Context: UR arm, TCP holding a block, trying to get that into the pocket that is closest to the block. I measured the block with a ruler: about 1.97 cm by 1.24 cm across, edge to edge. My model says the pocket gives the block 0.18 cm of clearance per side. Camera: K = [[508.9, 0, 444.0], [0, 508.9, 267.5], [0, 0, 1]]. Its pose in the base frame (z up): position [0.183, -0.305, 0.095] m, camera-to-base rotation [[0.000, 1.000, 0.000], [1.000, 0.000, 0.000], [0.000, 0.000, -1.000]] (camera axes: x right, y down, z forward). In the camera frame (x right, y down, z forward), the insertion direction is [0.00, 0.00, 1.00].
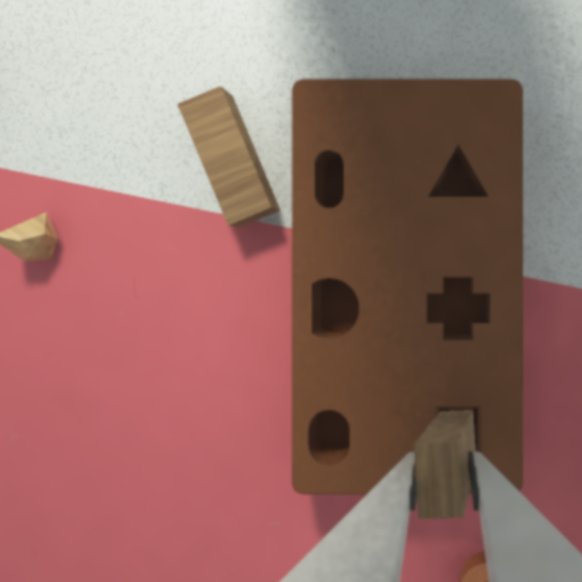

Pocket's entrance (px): [458, 437]
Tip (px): [458, 437]
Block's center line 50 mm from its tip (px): [440, 475]
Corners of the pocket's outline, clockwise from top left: [438, 408], [478, 408], [478, 466], [438, 466]
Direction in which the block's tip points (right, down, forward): [0.13, 0.11, 0.99]
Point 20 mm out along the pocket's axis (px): [459, 456]
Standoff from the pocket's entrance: 10.8 mm
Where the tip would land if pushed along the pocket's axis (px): [457, 428]

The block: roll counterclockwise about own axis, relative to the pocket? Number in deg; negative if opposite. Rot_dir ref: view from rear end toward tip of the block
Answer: 4.4

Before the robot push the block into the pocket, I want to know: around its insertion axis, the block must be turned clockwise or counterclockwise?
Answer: Clockwise

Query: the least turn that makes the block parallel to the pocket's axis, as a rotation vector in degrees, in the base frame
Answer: [-7, 7, 0]

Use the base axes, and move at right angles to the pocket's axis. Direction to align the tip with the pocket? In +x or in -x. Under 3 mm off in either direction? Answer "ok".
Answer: +x

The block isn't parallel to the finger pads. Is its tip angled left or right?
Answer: Right

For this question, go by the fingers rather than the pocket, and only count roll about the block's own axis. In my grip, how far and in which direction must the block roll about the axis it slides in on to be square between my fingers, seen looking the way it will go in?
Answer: 4.0° clockwise

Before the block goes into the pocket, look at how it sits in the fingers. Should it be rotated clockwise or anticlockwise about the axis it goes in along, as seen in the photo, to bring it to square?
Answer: It should be rotated clockwise.

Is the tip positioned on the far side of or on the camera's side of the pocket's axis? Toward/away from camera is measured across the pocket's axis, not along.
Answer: Camera's side

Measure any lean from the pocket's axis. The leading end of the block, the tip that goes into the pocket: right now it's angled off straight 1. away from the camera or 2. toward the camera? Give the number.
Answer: 1

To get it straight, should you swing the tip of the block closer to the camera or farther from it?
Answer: closer

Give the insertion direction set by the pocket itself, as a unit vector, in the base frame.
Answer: [0.00, 0.00, -1.00]

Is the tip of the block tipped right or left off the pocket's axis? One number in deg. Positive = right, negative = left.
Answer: 6.7
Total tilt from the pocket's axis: 9.8°
